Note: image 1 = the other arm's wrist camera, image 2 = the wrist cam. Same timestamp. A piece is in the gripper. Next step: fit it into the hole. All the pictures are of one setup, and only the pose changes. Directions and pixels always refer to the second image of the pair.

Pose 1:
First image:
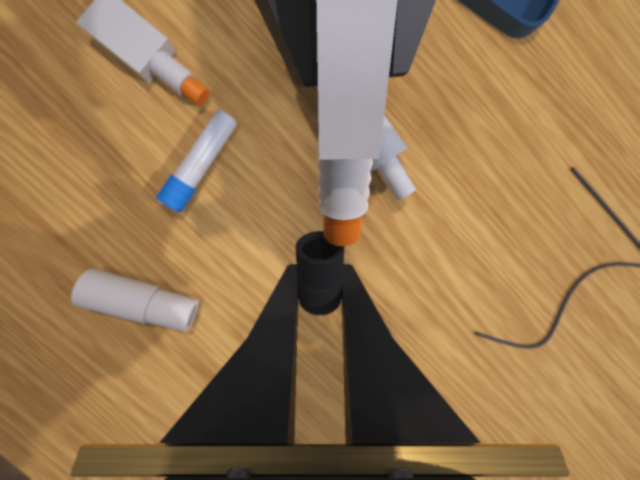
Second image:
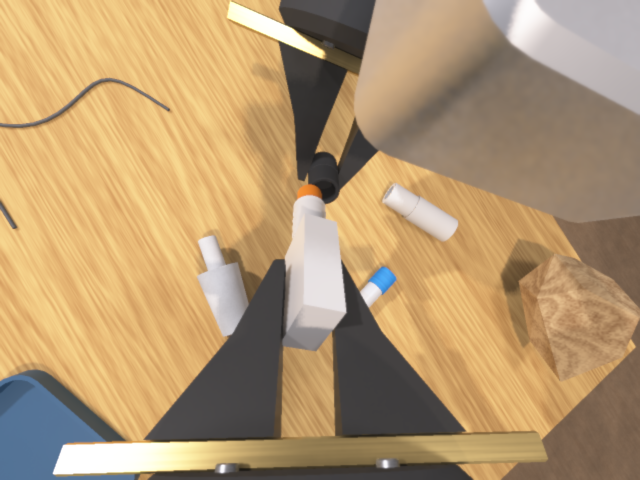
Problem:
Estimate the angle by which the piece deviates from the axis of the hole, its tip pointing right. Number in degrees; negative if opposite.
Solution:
-1

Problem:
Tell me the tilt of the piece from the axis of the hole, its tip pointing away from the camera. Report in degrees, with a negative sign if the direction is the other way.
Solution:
0

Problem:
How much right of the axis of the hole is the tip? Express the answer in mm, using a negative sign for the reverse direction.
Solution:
-6.3

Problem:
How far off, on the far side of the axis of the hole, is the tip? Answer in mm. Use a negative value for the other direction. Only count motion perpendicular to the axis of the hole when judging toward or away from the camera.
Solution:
-1.0
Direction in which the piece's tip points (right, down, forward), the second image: [-0.03, -0.69, 0.72]

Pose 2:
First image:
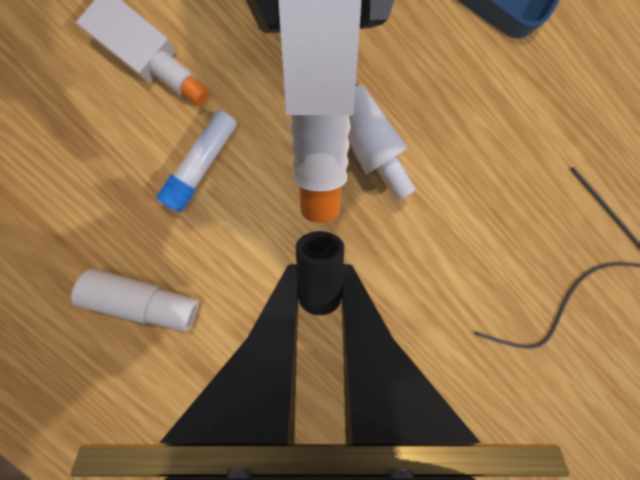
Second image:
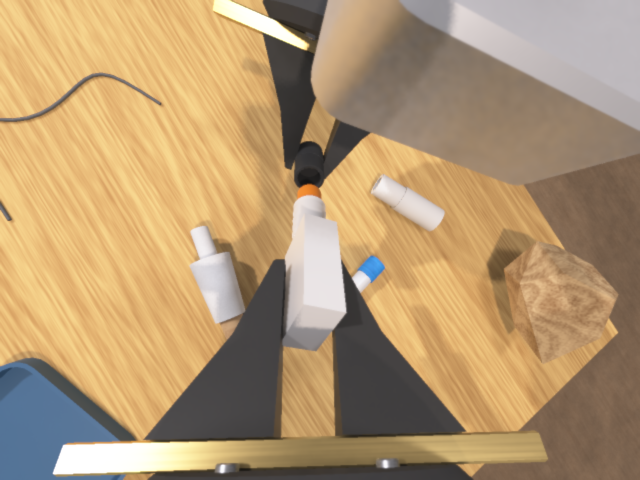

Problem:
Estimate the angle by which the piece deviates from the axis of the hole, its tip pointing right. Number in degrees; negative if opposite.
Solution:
0

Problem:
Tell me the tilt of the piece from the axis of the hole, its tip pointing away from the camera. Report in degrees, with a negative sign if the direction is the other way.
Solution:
0

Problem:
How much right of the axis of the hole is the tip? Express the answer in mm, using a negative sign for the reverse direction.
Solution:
0.0

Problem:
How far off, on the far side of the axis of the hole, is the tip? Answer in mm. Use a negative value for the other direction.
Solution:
0.0
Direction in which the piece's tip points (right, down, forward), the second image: [-0.03, -0.69, 0.72]

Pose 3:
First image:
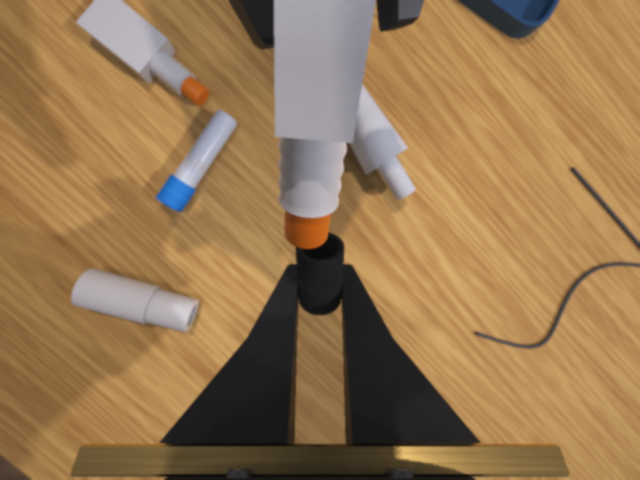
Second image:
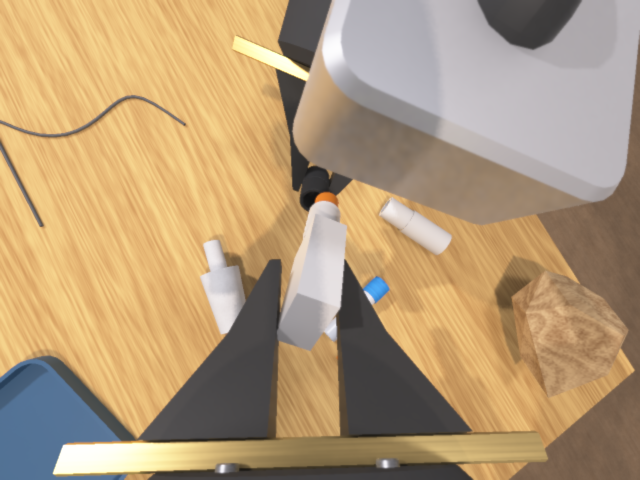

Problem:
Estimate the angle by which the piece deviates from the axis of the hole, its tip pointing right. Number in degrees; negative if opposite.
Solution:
+4

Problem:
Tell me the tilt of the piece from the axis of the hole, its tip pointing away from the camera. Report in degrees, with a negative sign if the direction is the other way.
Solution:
+3

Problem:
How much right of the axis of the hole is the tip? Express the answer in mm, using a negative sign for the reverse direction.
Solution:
+6.1

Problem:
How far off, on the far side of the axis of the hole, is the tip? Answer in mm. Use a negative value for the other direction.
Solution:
-8.3
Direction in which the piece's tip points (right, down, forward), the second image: [0.12, -0.61, 0.78]

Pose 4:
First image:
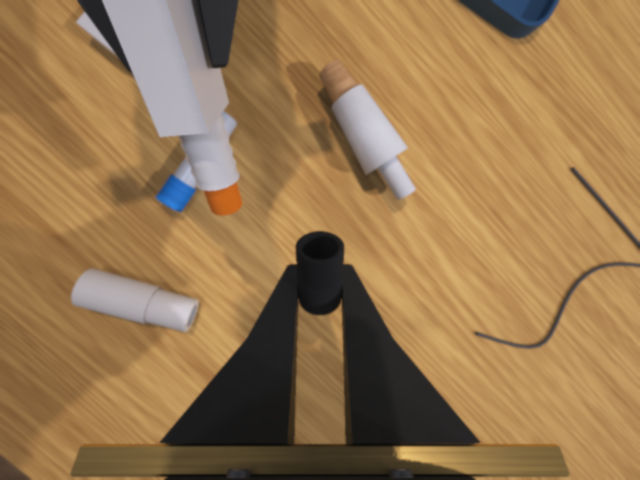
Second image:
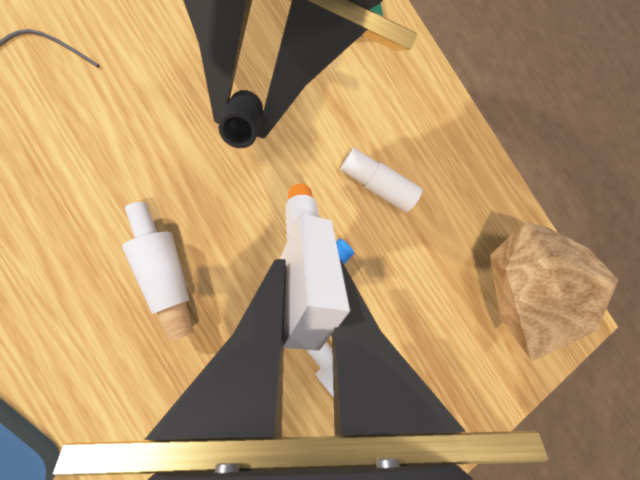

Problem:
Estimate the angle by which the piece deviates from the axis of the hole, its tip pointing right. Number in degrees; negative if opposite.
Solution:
-5

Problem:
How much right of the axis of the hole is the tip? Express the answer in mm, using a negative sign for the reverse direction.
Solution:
+28.0

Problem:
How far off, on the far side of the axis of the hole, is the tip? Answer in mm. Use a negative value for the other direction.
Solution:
+20.9
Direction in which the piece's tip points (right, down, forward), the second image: [-0.11, -0.70, 0.71]

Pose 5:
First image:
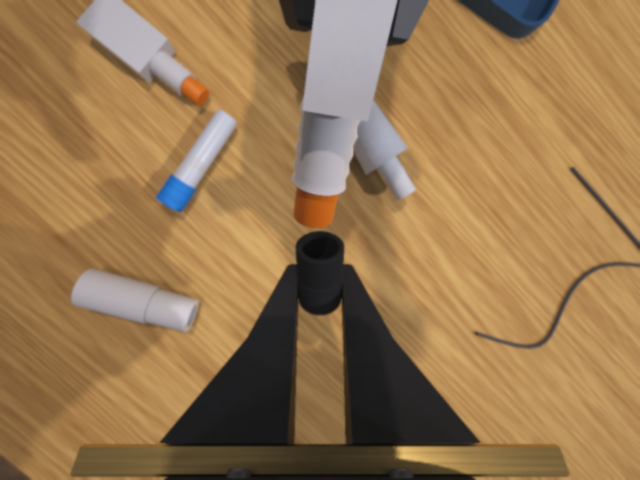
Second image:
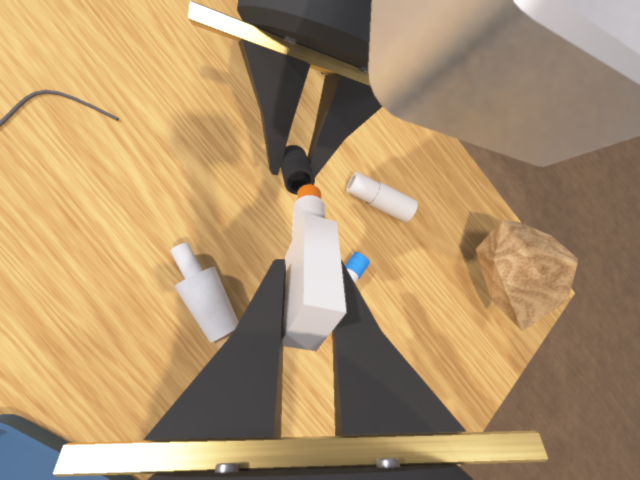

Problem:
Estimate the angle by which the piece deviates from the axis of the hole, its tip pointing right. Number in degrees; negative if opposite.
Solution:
+10

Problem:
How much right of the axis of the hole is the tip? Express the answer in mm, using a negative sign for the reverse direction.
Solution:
+2.5

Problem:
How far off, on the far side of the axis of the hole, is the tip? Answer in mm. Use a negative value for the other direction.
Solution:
-0.4
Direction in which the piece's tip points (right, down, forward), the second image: [-0.03, -0.69, 0.72]
